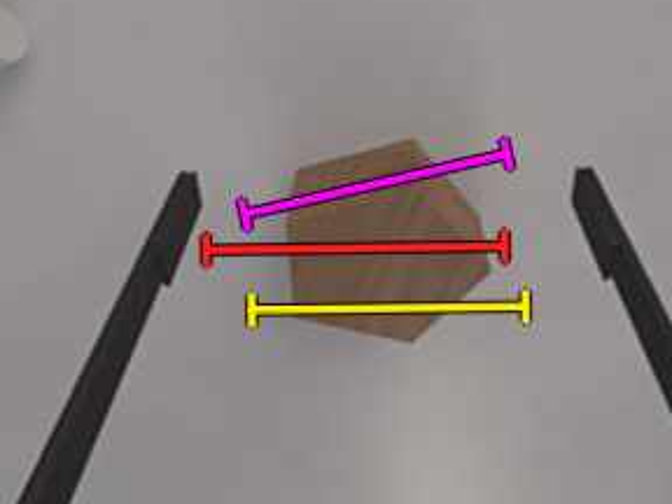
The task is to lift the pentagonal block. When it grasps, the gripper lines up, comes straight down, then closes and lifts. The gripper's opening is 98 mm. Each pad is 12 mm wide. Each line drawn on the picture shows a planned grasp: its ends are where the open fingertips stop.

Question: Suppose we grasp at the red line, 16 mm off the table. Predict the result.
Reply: It's held firmly, and lifts cleanly.
